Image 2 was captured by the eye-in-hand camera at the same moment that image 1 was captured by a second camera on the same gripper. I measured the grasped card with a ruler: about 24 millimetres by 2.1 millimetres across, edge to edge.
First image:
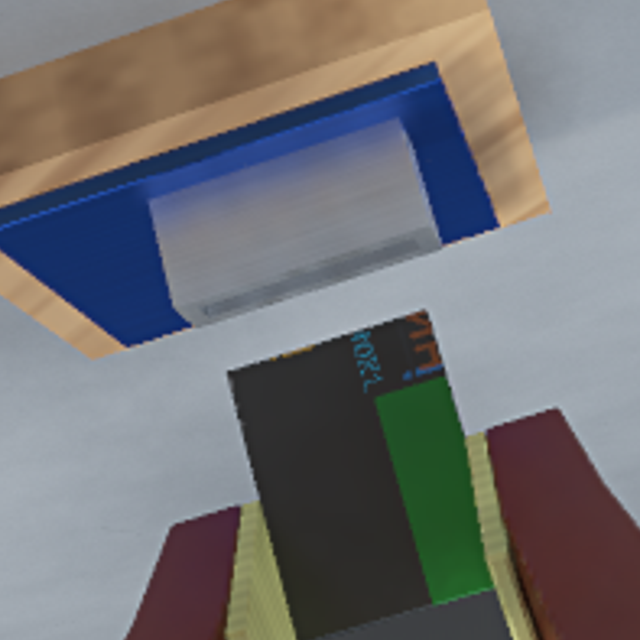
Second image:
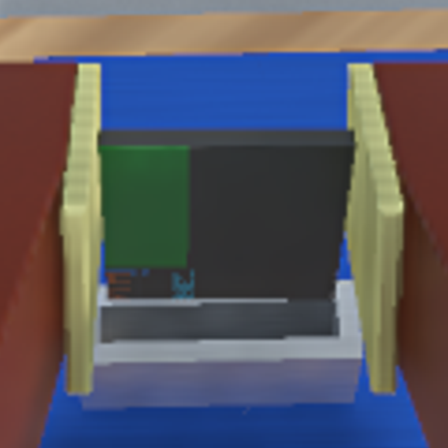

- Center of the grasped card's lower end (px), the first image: (327, 342)
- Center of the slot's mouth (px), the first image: (309, 278)
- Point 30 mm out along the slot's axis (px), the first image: (376, 526)
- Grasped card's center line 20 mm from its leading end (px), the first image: (374, 510)
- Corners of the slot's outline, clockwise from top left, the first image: (198, 307), (414, 237), (420, 249), (209, 317)
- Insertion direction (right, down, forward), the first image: [-0.25, -0.91, 0.33]
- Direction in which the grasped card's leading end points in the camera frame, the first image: [-0.26, -0.93, 0.27]
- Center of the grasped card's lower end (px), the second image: (220, 292)
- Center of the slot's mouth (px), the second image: (219, 321)
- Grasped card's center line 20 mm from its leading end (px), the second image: (224, 199)
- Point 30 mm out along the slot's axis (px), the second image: (225, 201)
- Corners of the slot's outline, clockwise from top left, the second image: (98, 305), (337, 300), (340, 337), (98, 342)
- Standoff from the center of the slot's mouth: 8 mm
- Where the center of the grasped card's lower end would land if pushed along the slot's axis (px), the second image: (218, 321)
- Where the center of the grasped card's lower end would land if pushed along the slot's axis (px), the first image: (309, 278)
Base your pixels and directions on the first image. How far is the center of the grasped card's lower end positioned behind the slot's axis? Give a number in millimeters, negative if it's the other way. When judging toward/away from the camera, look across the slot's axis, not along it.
0
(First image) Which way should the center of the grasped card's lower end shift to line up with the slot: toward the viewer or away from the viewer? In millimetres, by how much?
0 mm
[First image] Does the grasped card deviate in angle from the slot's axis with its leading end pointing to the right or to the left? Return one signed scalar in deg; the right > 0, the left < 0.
-1
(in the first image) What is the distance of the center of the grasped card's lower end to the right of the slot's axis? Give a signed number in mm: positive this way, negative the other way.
0
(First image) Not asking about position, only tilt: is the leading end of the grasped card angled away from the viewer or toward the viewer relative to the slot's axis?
Toward
